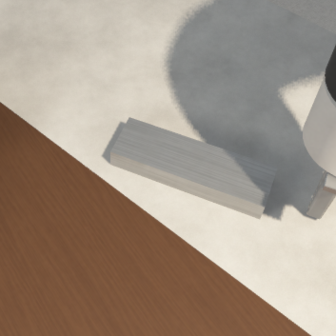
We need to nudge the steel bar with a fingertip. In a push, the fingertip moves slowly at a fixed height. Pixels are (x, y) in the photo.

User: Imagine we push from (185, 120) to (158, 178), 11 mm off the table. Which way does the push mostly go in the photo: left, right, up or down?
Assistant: down

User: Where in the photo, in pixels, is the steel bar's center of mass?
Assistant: (191, 166)

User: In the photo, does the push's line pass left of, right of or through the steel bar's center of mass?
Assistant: Left of it

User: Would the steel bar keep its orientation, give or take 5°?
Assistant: No
